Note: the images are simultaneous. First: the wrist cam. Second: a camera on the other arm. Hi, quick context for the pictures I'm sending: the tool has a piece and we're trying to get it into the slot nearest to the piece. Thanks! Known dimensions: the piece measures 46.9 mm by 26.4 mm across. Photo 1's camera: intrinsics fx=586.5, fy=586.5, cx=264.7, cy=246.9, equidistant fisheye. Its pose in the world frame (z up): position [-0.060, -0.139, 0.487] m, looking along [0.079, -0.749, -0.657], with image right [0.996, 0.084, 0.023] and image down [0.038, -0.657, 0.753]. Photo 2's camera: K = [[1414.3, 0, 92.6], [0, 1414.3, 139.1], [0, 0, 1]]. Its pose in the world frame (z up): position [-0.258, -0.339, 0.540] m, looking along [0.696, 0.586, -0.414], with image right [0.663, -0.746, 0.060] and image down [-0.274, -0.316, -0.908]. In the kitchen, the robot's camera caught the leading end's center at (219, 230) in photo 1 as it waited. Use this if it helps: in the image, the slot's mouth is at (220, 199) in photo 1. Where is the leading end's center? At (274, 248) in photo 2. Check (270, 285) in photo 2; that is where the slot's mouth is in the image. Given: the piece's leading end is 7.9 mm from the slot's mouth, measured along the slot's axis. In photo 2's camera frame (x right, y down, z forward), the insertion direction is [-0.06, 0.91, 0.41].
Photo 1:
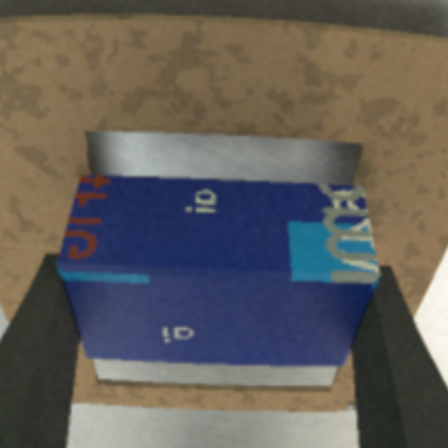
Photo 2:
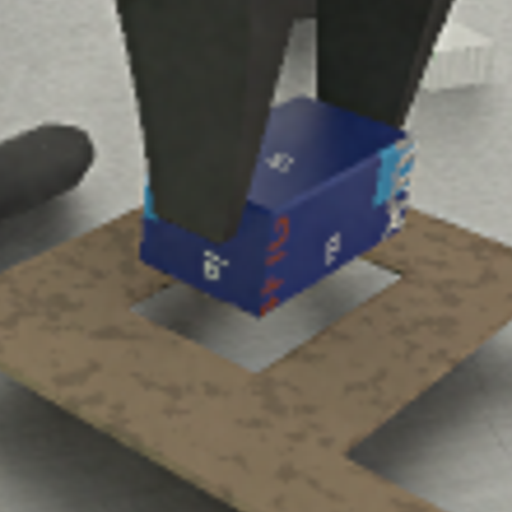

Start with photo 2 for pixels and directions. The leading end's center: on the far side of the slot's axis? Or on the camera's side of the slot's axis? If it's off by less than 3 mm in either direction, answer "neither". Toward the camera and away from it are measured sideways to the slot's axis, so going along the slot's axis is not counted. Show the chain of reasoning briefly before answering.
Photo 2: leading end at (274, 248), slot at (270, 285)
Photo 1: leading end at (219, 230), slot at (220, 199)
Let g be the gap along the axis, d the offset away from photo 2's camera, and s the offset to the right in photo 2
s ≈ 0.0 mm
In photo 2 it looks 6.8 mm out along the axis: 0.87 g + 0.49 d = 6.8
In photo 1 it looks 0.0 mm across the axis (right is positive): 0.85 d + 0.52 s = 0.0
Solving: g = 7.8 mm, d = 0.0 mm
Answer: neither
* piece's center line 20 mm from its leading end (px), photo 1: (216, 322)
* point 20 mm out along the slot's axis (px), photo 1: (217, 283)
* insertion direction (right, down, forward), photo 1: [-0.02, -0.75, 0.66]
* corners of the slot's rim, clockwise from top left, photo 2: (124, 302), (281, 216), (406, 269), (256, 368)
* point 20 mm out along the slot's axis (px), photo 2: (282, 189)
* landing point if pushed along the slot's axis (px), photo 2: (270, 285)
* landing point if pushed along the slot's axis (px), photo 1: (220, 199)
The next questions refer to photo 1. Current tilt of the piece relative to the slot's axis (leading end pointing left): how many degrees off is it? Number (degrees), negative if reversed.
0
